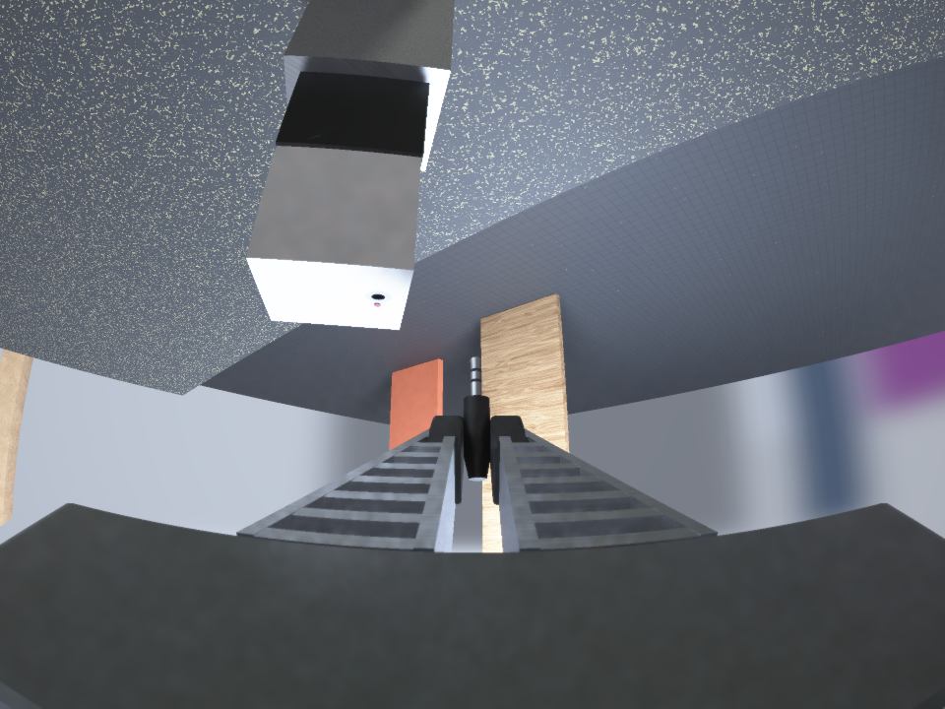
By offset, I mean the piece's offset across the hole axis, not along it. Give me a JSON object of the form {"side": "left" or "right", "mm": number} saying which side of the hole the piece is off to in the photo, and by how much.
{"side": "right", "mm": 28.5}
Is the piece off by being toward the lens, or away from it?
Away from the lens, 29.1 mm.
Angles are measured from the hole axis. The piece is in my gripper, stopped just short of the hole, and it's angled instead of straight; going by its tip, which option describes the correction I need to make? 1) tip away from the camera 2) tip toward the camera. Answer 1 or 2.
2
